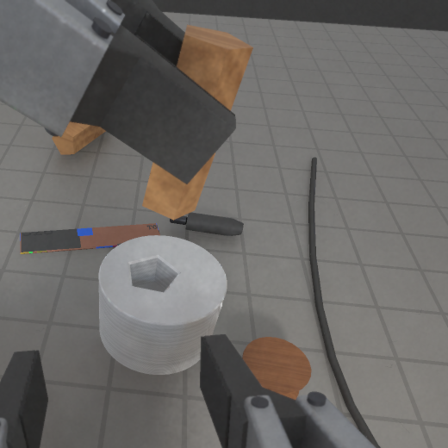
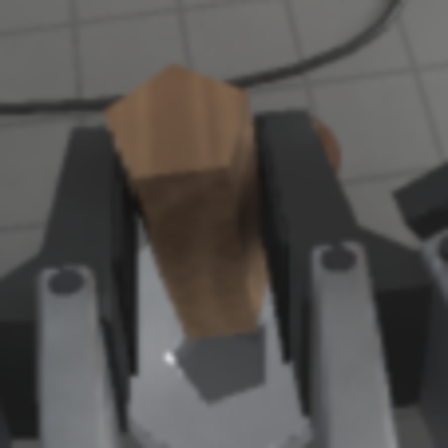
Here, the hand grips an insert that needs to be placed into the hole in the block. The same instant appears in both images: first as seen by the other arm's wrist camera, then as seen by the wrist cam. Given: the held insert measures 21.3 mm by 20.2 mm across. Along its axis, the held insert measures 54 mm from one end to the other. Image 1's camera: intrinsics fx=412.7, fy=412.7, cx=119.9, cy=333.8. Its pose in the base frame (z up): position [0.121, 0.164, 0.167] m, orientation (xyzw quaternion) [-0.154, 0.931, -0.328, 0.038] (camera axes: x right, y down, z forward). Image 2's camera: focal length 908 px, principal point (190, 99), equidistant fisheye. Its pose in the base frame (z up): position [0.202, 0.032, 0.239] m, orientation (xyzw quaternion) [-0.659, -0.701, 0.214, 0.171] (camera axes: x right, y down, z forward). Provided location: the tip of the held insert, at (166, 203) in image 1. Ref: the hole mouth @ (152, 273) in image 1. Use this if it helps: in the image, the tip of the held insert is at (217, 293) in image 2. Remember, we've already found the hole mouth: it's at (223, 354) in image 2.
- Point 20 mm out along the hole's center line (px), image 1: (156, 237)
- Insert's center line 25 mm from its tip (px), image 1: (186, 138)
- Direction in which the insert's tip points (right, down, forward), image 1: [-0.18, 0.66, 0.73]
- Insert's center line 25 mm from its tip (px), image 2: (201, 225)
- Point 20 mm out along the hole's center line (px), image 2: (222, 328)
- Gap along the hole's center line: 0.0364 m
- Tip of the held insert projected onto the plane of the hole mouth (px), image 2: (219, 345)
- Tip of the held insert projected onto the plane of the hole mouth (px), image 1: (157, 273)

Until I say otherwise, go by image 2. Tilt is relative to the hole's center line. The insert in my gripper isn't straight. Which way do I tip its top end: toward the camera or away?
Toward the camera.

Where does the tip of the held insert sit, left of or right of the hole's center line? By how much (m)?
0.0006 m left

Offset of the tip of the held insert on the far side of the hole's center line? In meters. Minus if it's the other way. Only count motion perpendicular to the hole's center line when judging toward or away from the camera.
0.0022

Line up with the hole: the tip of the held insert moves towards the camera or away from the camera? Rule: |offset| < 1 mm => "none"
Towards

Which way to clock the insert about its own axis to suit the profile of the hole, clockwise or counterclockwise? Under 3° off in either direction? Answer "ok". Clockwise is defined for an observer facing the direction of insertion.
Counterclockwise

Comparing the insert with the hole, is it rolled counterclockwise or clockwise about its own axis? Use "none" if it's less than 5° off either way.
Clockwise
